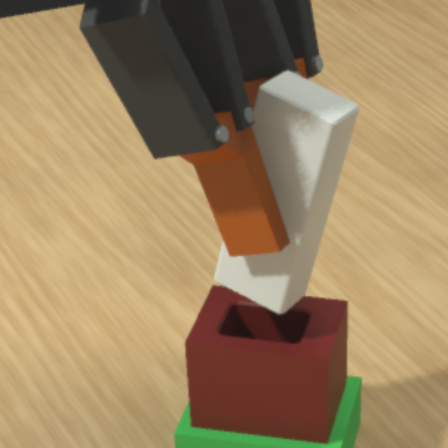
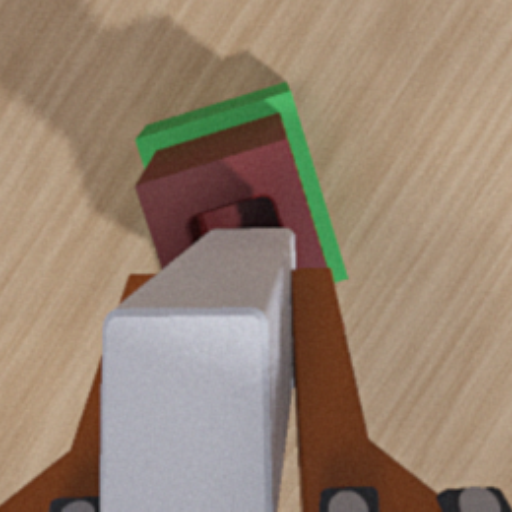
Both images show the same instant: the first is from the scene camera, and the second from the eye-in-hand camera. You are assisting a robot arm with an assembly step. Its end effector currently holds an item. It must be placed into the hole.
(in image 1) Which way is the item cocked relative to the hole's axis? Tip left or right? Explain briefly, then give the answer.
Tip at (259, 287)
50 mm back along its center line: (295, 151)
If it were straight, that would be at (255, 145)
The difference has a component of 40.4 px right
At about 3.28 px/mm, that's 40.4 / 3.28 = 12.3 mm
Its rear end leans asin(12.3 / 50) = 14° that way, so its tip points left
Answer: Left
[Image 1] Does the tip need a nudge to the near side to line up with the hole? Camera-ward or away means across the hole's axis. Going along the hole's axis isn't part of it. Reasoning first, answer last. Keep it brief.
Image 1: tip at (259, 287), hole at (264, 321)
Image 2: tip at (251, 292), hole at (245, 262)
Let g be the gap along the axis, d the offset away from image 1's camera, and s the offset to the right in image 1
s ≈ -1.3 mm
In image 1 it looks 11.1 mm out along the axis: 0.84 g + 0.54 d = 11.1
In image 2 it looks 1.4 mm across the axis (right is positive): -0.85 d - 0.53 s = 1.4
Solving: g = 13.8 mm, d = -0.8 mm
Answer: No
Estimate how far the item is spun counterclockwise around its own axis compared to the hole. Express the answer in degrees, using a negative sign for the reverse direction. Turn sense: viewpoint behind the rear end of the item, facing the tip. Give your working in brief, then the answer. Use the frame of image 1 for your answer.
Across its tip, its midline runs from (227, 271) to (292, 304)
Matched to the hole, that would run from (223, 275) to (295, 299)
So it's rolled about 15° clockwise
Answer: -15
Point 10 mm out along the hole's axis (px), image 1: (264, 296)
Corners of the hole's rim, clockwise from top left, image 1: (231, 301), (311, 310), (299, 343), (217, 333)
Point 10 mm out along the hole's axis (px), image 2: (245, 281)
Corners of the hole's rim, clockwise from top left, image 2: (186, 220), (269, 194), (304, 304), (221, 330)
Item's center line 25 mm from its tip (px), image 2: (236, 325)
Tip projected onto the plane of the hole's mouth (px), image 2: (251, 265)
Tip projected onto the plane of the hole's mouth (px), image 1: (260, 323)
